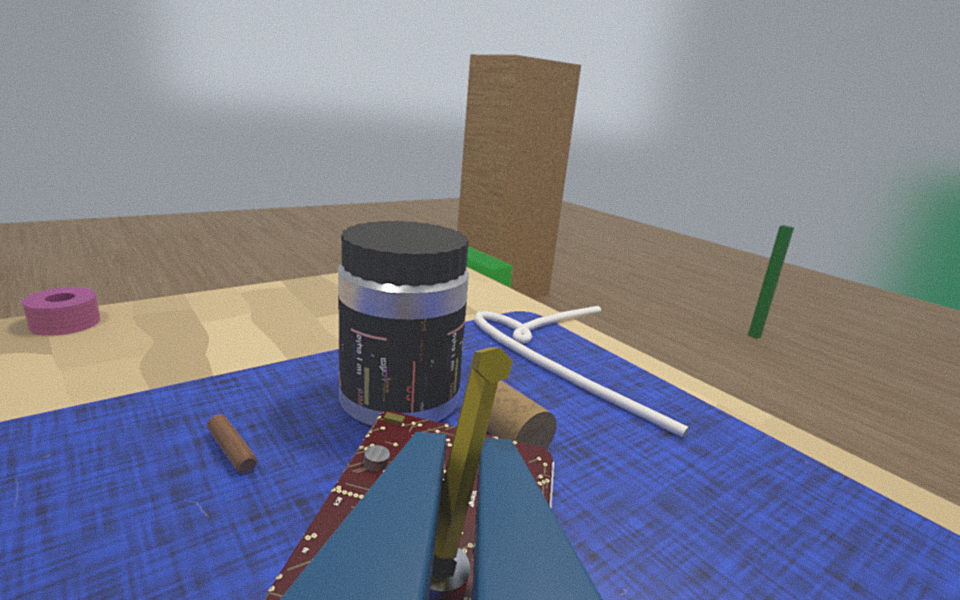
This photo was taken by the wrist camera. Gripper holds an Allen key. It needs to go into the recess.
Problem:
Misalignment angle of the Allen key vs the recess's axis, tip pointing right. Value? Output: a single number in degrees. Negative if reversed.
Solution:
-2.9
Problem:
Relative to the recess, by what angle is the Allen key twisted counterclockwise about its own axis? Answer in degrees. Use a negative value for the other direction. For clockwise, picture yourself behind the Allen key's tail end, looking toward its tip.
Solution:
9.6
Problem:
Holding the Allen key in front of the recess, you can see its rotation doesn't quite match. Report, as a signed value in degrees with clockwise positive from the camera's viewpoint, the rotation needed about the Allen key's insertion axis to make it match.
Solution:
+9.6 degrees
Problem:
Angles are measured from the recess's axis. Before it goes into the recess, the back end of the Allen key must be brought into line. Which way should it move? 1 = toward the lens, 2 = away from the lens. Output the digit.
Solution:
1
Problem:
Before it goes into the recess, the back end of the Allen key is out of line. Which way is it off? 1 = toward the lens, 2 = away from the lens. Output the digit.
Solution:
2
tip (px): (441, 553)
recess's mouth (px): (441, 565)
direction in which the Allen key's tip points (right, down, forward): [-0.24, 0.96, -0.11]
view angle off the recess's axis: 41.9°
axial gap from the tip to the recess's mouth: 3.8 mm
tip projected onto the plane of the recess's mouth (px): (438, 565)
